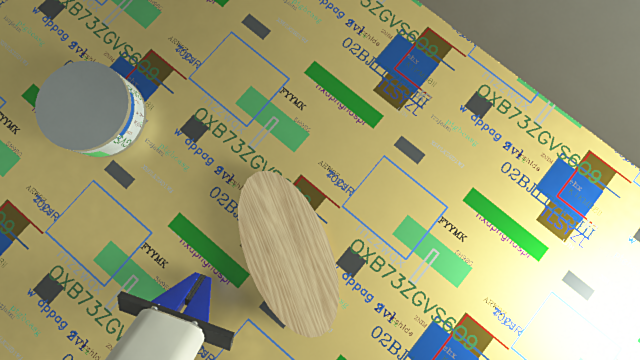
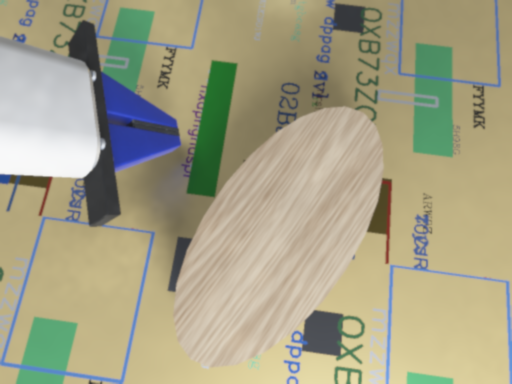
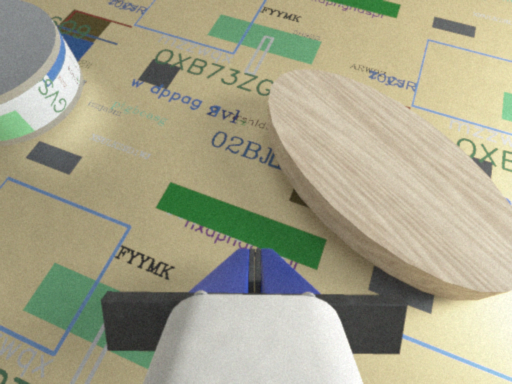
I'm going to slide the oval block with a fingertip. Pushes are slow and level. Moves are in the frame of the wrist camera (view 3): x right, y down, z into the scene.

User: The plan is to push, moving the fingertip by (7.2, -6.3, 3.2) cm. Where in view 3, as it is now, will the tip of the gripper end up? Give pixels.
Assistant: (384, 133)

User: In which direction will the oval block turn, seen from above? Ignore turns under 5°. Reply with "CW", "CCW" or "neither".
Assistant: CW

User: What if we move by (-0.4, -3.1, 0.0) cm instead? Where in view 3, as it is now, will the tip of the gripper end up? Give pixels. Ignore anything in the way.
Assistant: (245, 191)

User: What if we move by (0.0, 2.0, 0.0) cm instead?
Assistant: (254, 301)

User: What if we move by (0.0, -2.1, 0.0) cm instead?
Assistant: (254, 212)

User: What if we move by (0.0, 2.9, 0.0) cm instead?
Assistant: (254, 319)
